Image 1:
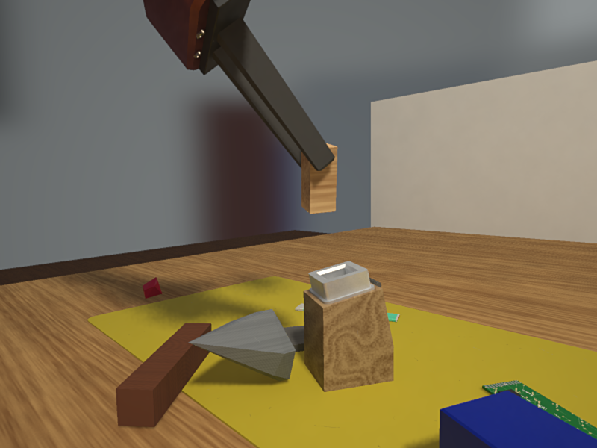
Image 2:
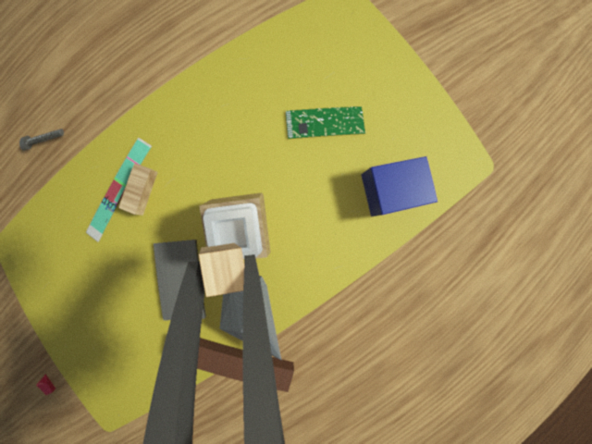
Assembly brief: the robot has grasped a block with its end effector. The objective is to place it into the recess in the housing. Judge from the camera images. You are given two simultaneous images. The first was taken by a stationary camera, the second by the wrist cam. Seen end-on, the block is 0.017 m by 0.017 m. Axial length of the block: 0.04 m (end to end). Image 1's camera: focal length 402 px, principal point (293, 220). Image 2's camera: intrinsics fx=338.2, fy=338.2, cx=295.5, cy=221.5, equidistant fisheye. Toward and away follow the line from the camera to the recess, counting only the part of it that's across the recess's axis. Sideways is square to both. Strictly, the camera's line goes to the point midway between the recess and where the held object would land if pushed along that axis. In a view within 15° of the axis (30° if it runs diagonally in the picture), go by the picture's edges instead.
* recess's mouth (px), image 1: (336, 271)
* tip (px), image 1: (318, 209)
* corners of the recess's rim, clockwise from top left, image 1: (319, 272), (344, 265), (355, 270), (329, 278)
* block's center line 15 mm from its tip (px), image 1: (318, 186)
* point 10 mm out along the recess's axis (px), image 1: (333, 257)
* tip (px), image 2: (220, 261)
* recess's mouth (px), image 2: (230, 236)
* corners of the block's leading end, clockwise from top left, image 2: (201, 247), (234, 242), (239, 275), (206, 280)
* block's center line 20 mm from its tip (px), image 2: (221, 266)
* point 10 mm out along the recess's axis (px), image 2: (228, 239)
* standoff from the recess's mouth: 43.5 mm
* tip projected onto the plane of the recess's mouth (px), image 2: (231, 241)
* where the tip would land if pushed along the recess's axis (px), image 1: (331, 273)

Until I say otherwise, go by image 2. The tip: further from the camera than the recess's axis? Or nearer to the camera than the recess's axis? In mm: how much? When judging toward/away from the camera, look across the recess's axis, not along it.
3.0 mm further

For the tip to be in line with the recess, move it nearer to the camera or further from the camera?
nearer

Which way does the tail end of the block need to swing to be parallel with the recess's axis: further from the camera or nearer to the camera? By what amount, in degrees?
15° further

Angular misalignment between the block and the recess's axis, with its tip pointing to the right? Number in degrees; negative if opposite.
-4

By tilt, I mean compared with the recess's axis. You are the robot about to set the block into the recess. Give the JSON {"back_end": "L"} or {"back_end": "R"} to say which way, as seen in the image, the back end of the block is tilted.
{"back_end": "R"}
